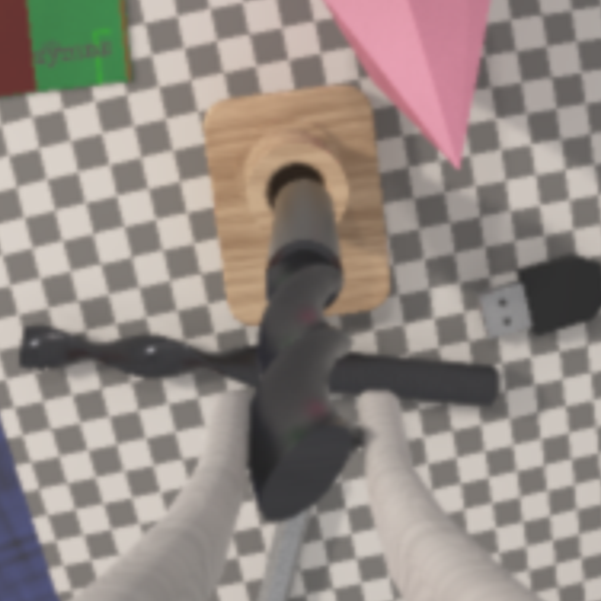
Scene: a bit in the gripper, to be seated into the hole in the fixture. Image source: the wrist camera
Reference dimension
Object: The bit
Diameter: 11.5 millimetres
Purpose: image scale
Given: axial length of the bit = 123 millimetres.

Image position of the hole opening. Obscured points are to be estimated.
(297, 193)

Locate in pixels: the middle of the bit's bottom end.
(304, 207)

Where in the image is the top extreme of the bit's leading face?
(304, 184)

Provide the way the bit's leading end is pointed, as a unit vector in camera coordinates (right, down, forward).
[0.00, -0.36, 0.93]

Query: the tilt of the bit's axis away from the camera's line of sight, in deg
11

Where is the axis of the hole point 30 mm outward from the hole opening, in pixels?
(308, 219)

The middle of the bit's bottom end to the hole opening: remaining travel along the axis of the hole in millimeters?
Can't tell exactly from nearly end-on: about 0 to 23 mm. A side view would help.

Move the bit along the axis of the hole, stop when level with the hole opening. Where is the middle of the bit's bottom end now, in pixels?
(297, 192)

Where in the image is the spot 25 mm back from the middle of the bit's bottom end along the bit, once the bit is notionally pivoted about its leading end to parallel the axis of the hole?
(314, 232)

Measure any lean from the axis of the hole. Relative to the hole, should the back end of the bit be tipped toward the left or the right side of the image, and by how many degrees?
Toward the right side, 4 degrees

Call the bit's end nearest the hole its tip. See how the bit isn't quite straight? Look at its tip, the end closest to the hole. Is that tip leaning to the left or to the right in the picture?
Right
